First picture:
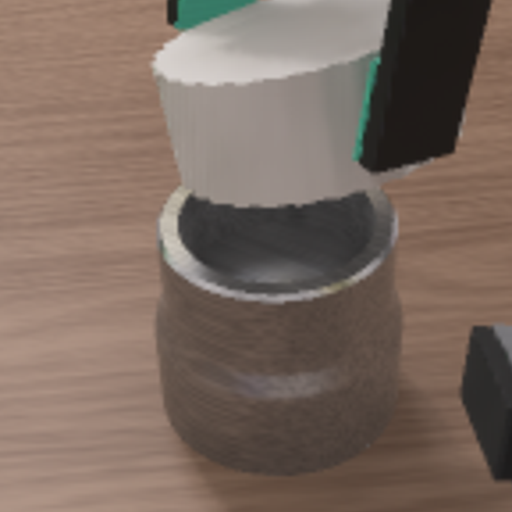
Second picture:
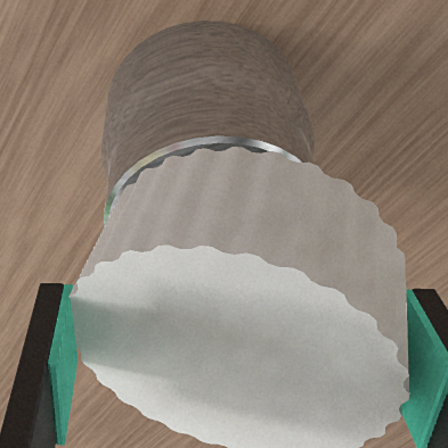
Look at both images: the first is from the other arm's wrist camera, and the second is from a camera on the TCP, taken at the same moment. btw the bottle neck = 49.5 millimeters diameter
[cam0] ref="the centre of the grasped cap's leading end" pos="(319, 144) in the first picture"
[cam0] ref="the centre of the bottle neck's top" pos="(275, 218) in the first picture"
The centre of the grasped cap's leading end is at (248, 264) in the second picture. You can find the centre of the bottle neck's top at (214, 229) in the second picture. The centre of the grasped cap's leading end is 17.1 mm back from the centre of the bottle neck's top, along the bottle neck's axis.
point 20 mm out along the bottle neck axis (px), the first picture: (274, 134)
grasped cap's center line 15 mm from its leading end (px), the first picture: (305, 68)
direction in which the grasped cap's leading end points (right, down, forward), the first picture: [0.24, 0.84, 0.49]
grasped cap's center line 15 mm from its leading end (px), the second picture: (233, 327)
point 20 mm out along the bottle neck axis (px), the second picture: (222, 301)
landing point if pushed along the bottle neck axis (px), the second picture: (238, 204)
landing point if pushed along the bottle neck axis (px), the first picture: (318, 215)
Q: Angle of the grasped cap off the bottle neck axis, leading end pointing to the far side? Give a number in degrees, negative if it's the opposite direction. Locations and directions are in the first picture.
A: -13
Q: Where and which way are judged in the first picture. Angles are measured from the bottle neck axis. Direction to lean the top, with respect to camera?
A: Toward the camera.
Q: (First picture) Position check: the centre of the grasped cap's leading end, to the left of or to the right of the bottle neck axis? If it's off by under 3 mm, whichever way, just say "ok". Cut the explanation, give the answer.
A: right
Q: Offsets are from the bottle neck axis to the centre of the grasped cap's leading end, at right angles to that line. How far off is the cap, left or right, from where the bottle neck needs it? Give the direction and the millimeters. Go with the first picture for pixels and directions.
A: 8.7 mm right
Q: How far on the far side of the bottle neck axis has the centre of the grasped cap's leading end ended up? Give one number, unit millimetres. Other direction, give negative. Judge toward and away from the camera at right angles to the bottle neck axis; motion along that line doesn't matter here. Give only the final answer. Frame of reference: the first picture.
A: +0.7
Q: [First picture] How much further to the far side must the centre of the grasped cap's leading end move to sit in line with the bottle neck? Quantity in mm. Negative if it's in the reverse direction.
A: -0.7
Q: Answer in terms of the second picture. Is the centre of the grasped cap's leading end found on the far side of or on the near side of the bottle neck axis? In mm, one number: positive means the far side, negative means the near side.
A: -6.6
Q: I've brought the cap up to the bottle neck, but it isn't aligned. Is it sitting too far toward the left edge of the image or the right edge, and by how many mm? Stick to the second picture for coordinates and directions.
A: The right edge, 5.8 mm
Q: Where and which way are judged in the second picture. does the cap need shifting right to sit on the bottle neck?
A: no
